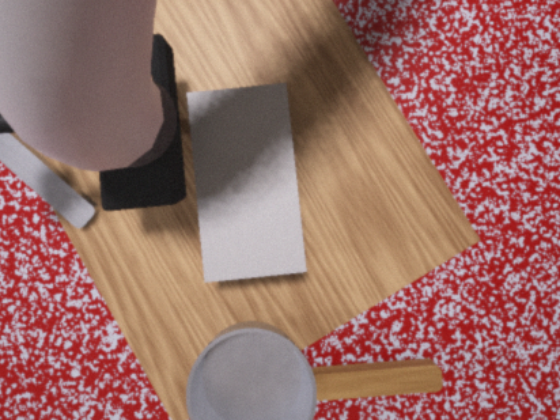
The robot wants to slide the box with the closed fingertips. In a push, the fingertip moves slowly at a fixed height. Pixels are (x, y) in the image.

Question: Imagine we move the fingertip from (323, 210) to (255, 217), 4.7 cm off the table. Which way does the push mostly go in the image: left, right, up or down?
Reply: left

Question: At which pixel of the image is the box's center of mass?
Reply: (246, 179)

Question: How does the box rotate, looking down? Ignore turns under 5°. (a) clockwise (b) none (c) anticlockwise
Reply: a
